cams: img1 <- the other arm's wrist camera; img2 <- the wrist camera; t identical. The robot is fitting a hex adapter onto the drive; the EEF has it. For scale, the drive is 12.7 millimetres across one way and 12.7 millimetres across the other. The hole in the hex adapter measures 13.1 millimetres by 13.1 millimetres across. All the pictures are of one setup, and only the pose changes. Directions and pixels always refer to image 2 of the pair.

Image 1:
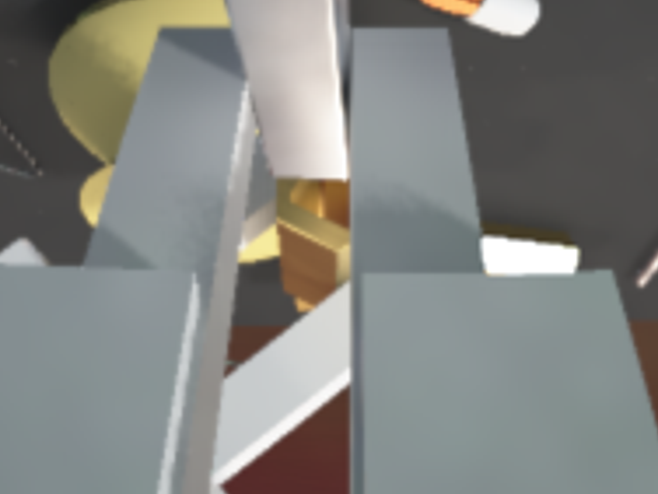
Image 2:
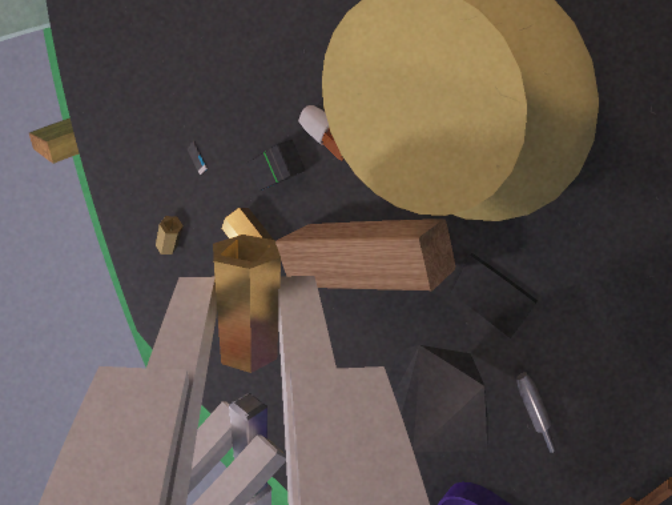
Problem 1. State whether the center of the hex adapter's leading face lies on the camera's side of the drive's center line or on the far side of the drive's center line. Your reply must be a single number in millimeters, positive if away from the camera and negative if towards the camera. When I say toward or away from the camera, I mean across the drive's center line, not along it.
4
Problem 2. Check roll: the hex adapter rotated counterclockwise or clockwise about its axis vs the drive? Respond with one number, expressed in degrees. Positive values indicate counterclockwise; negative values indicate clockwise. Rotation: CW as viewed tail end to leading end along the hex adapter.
24.9
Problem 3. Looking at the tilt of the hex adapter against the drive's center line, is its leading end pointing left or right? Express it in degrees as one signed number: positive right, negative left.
-0.7
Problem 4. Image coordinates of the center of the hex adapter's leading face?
(247, 351)

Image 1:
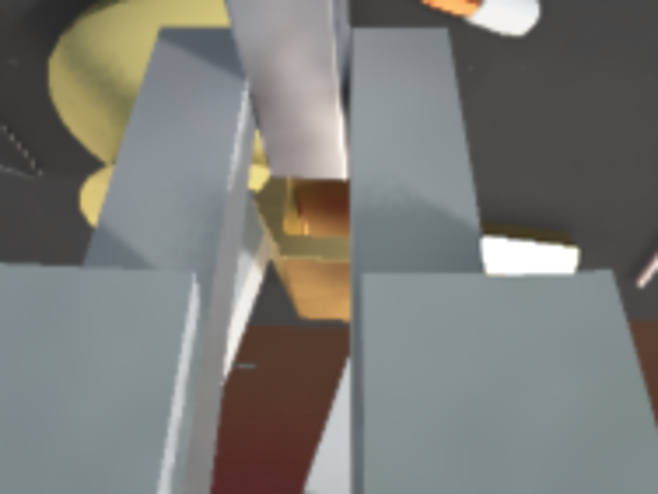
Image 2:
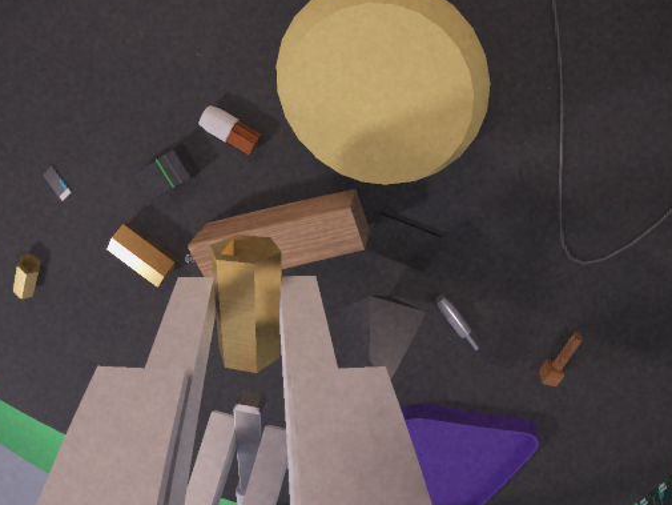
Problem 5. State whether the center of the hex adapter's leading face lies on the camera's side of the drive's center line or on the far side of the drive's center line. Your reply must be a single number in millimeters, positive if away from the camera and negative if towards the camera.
0
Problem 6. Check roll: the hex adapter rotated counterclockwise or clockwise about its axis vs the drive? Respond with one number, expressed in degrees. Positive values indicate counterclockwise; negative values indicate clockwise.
0.0
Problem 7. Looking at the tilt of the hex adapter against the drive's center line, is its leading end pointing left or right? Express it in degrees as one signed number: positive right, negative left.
0.1
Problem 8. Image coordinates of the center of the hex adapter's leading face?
(248, 353)
